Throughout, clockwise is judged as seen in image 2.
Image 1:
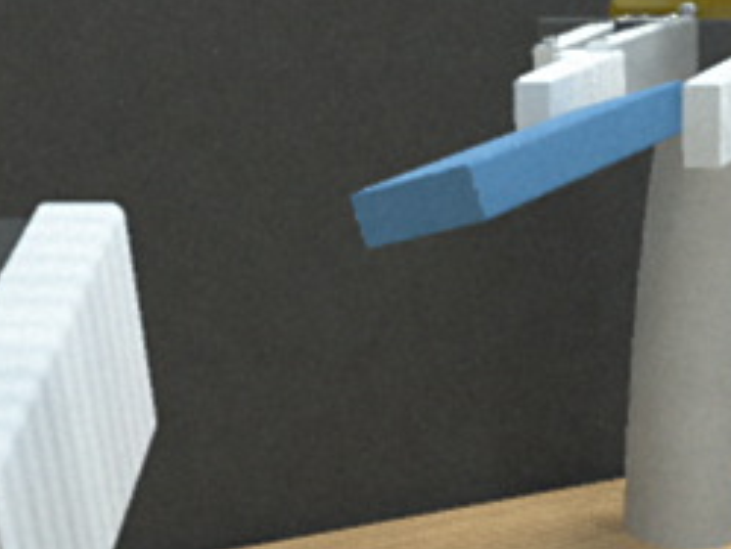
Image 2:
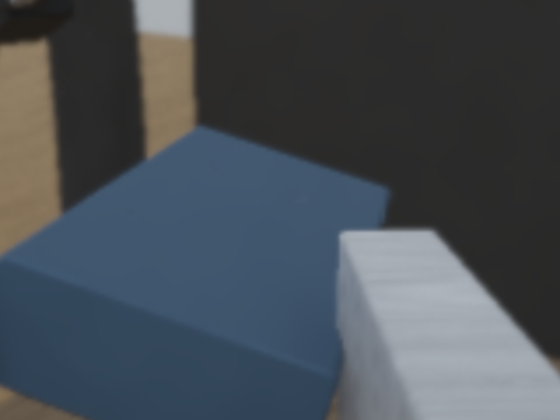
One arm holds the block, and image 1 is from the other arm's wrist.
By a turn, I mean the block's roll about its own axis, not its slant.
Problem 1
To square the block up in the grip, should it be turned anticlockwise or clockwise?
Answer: Anticlockwise

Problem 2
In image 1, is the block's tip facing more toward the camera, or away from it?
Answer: Toward

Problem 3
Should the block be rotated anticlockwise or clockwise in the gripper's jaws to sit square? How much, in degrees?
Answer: Anticlockwise, 17°
